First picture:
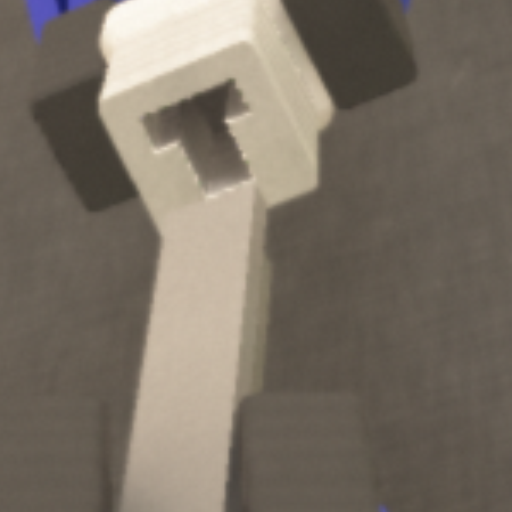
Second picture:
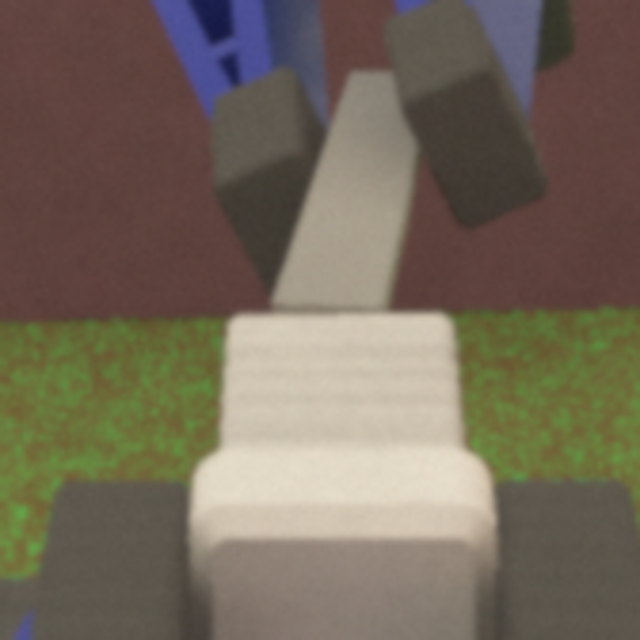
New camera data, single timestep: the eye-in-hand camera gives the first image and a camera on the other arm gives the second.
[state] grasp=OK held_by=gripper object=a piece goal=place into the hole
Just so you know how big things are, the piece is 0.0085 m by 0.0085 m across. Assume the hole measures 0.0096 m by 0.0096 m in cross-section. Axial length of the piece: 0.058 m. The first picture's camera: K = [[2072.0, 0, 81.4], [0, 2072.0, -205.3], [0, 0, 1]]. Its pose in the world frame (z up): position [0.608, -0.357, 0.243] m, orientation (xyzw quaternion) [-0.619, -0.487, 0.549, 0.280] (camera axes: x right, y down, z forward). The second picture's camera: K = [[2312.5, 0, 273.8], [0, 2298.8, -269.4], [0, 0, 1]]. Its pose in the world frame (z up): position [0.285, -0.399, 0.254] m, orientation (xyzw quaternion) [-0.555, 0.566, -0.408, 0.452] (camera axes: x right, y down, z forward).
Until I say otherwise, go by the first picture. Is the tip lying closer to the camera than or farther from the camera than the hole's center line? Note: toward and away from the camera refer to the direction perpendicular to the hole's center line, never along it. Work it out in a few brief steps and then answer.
The first picture: tip at [232, 235], hole at [207, 144]
The second picture: tip at [327, 357], hole at [341, 410]
Let g be the gap along the axis, d the offset away from the first picture's camera, and s the offset to the right in the first picture
s ≈ 3.0 mm
In the first picture it looks 7.5 mm out along the axis: 0.39 g + 0.92 d - 0.02 s = 7.5
In the second picture it looks 3.9 mm out along the axis: 0.58 g - 0.7 d - 0.41 s = 3.9
Solving: g = 12.4 mm, d = 3.0 mm
=> Farther
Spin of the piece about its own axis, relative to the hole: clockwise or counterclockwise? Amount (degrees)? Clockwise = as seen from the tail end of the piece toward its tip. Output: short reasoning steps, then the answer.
Across its tip, its midline runs from [188, 249] to [276, 220]
Matched to the hole, that would run from [188, 249] to [276, 220]
So it's rolled about 0°
=> 0°
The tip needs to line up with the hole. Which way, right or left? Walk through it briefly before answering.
Tip at [232, 235], hole at [207, 144]
Gap along the axis ≈ 12.4 mm
Pushed straight in, it lands at [236, 177]
Its miss has a component of 32.2 px right
Scale that way ≈ 10.78 px/mm
Offset = 32.2 / 10.78 = 3.0 mm
=> Left
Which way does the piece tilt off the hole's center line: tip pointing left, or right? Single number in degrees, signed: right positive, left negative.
1
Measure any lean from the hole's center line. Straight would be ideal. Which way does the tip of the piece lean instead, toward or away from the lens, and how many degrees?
Toward the lens, 12°
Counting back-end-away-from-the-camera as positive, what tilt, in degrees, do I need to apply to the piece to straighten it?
-12 degrees
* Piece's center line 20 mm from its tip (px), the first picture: [214, 390]
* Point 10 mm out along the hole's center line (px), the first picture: [202, 188]
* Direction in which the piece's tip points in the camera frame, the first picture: [0.13, -0.42, 0.90]
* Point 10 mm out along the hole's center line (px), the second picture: [340, 330]
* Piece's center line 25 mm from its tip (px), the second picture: [359, 235]
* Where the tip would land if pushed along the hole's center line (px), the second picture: [327, 457]
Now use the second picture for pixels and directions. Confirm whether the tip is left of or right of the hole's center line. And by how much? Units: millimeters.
1.0 mm left
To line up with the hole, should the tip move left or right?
Right
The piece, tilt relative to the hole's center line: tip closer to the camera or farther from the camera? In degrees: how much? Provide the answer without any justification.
10° closer
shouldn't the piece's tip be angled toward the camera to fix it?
no
